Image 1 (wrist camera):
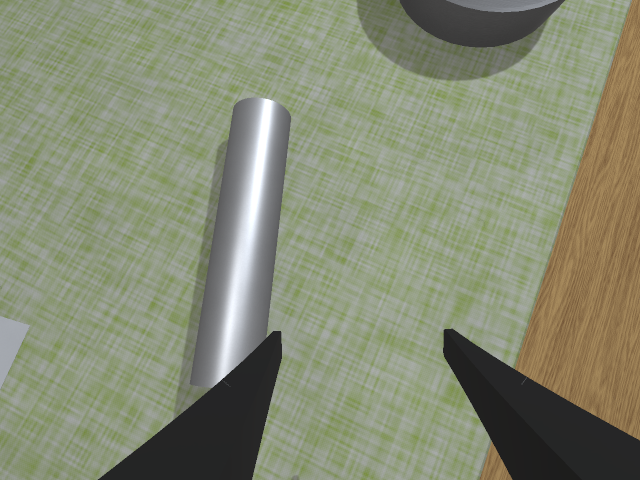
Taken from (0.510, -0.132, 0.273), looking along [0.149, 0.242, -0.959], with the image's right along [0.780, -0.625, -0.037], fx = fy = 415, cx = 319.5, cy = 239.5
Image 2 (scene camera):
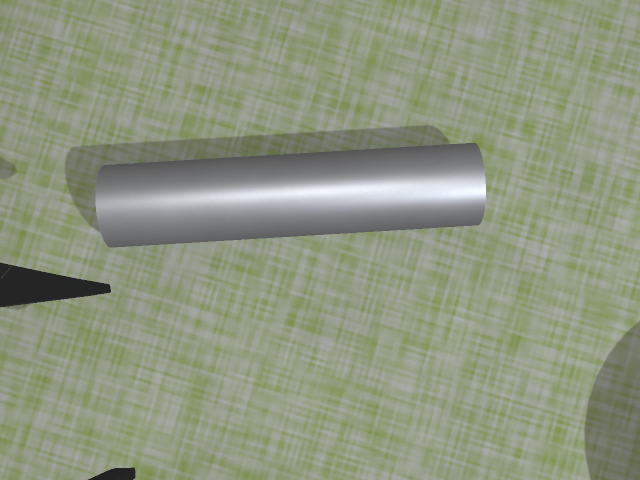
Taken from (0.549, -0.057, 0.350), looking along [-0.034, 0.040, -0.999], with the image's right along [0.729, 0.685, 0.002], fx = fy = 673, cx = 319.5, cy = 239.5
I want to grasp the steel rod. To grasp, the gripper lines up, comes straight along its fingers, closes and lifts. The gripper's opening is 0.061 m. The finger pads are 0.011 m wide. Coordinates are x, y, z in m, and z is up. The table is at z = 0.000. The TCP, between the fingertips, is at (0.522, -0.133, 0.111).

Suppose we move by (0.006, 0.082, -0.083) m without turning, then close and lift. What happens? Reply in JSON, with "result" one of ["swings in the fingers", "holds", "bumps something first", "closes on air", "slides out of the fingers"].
{"result": "bumps something first"}

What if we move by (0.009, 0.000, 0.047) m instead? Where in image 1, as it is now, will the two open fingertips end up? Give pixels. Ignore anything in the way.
(285, 315) and (509, 312)

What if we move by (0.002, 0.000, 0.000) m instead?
(284, 339) and (446, 337)
